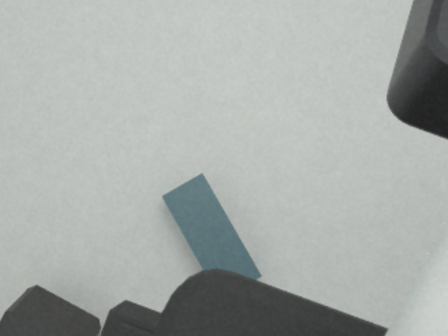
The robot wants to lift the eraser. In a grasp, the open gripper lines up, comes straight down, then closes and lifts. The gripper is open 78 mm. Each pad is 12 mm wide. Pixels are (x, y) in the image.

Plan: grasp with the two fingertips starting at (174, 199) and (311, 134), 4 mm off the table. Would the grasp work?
No.
